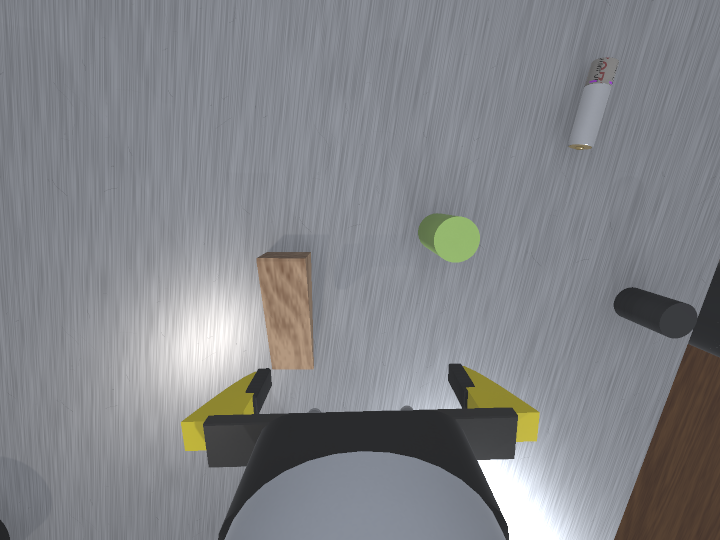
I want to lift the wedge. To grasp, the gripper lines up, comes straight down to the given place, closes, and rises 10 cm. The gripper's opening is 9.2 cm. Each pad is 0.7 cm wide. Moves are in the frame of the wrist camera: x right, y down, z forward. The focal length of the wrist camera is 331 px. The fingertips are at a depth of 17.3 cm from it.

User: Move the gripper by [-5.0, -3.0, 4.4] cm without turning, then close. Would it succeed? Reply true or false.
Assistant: false

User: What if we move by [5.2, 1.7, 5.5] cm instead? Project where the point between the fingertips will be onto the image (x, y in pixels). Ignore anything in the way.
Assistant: [435, 373]

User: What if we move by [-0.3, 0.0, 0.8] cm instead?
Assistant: [354, 369]

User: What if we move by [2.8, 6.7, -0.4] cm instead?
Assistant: [414, 508]

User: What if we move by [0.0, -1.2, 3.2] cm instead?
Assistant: [360, 338]

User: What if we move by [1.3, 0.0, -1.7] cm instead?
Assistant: [387, 386]

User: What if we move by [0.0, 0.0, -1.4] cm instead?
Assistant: [360, 384]

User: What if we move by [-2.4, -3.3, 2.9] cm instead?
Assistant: [321, 304]

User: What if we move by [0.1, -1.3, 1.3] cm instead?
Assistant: [362, 344]
